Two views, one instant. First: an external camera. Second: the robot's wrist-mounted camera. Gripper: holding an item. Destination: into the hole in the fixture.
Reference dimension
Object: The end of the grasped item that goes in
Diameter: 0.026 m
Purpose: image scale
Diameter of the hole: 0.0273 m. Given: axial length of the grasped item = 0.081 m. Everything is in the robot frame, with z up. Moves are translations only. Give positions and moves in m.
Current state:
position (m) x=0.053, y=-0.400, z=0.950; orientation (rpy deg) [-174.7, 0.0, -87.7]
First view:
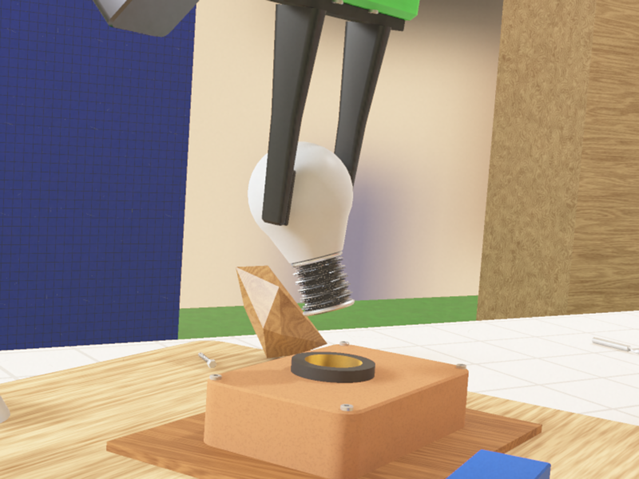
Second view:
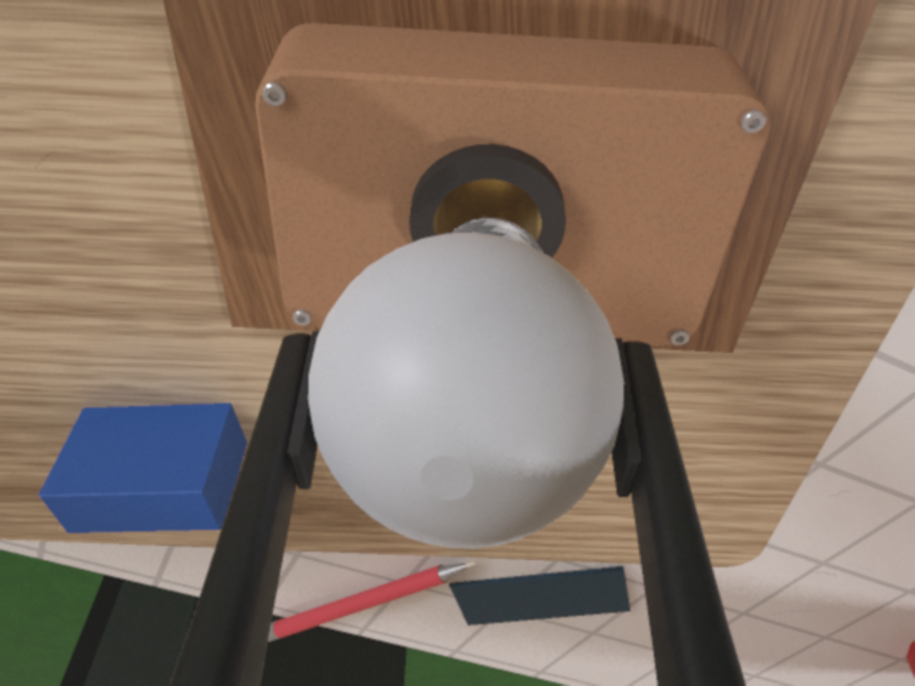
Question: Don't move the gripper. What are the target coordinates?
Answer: x=0.053, y=-0.400, z=0.950
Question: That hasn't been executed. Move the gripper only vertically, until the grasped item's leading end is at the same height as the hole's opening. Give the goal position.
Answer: x=0.053, y=-0.400, z=0.926
